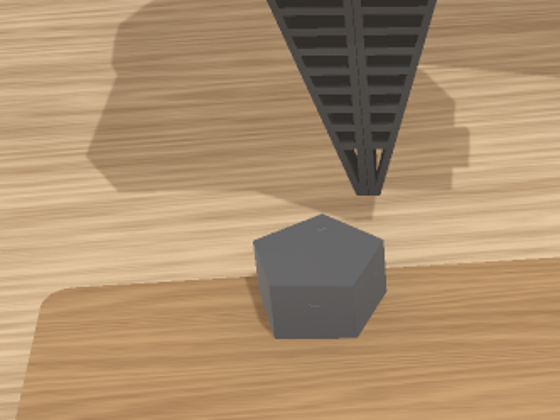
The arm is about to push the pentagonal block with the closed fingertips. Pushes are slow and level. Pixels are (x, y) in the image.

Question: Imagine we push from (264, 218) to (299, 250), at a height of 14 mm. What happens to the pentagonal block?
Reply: It slides along with almost no turn.
